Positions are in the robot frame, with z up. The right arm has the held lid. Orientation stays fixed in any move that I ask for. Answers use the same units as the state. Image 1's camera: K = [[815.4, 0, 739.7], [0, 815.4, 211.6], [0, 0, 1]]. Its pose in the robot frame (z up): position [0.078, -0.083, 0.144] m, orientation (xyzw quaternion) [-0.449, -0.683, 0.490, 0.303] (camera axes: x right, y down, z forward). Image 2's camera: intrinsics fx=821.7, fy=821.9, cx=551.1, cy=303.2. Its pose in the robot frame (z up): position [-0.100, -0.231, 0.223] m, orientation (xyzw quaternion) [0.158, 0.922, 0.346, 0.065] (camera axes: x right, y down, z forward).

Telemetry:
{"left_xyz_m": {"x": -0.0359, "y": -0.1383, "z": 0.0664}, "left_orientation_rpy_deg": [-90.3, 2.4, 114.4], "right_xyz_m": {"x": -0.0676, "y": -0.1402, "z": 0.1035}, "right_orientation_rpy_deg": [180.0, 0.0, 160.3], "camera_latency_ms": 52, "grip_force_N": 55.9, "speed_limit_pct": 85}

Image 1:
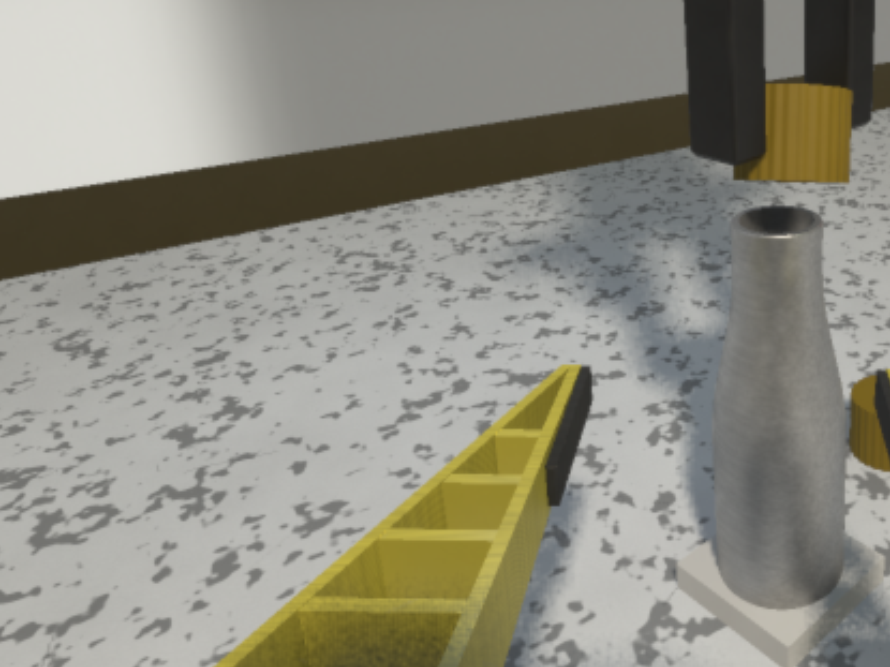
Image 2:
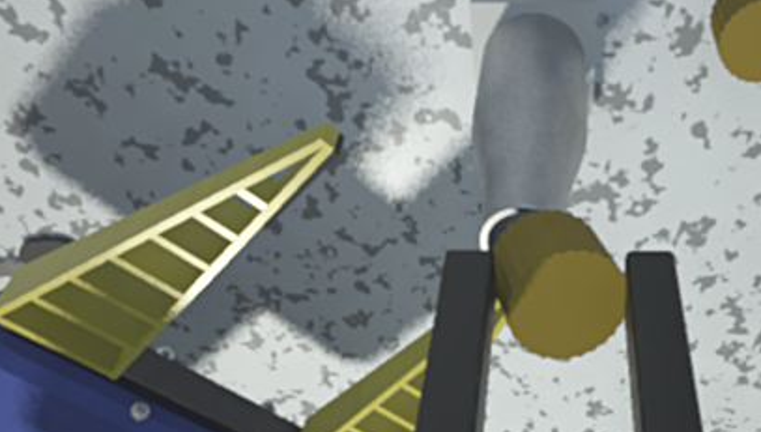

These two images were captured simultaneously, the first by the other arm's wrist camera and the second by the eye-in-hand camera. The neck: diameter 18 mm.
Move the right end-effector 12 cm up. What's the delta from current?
{"x": 0.0000, "y": 0.0000, "z": 0.1200}
